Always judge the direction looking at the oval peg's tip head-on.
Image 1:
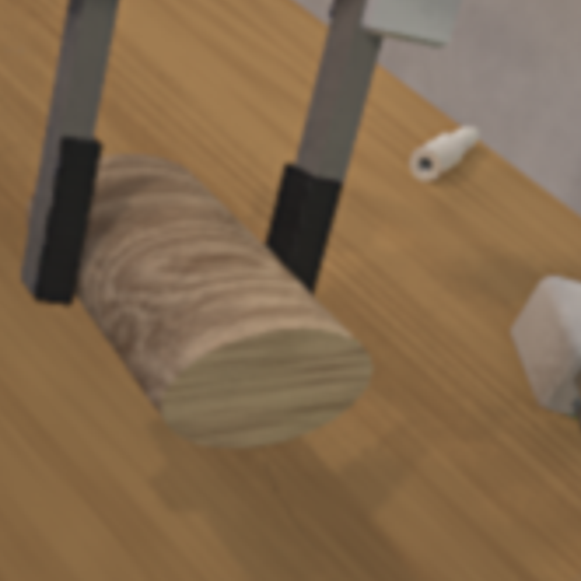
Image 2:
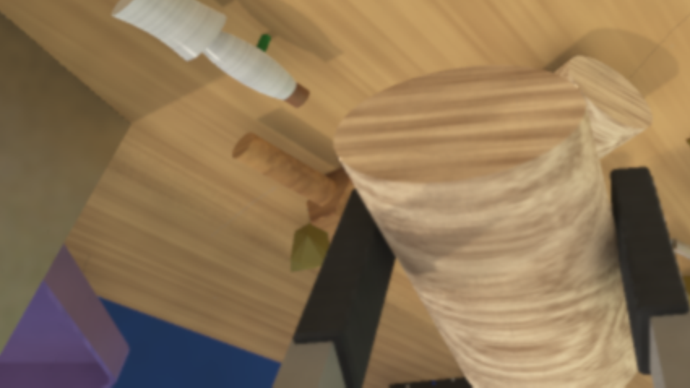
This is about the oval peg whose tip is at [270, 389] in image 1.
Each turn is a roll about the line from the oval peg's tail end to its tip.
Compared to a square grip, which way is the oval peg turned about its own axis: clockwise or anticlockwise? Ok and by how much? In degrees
Anticlockwise, 7.9°
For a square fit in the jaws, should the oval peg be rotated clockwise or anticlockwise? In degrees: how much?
Clockwise, 7.9°
